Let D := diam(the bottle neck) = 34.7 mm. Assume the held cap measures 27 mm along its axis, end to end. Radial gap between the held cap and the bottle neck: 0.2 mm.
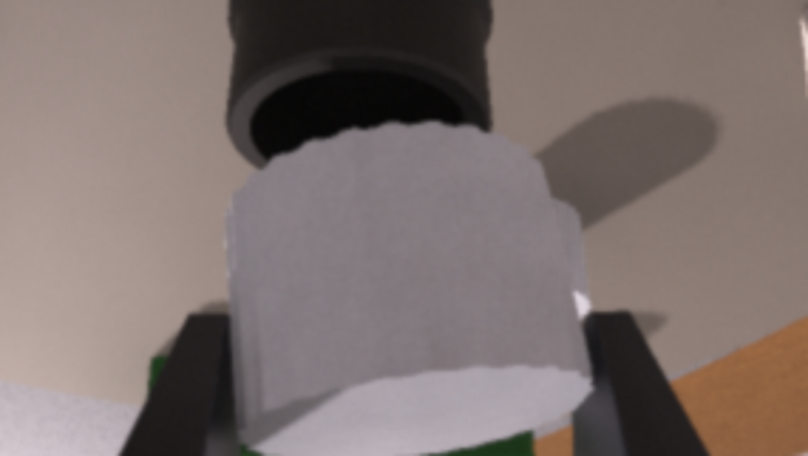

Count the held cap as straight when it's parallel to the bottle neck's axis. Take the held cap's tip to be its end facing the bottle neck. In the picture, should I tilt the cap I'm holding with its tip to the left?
No
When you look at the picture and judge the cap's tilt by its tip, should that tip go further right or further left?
The tip should go further right.
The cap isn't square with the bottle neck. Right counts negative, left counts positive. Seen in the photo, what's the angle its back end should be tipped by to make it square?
7°
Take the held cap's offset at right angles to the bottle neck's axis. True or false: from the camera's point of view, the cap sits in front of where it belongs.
False
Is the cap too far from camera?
Yes
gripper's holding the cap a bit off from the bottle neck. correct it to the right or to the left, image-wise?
to the left
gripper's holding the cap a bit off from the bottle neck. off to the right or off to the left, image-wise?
to the right
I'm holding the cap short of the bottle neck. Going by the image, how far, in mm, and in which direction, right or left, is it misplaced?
4 mm, right
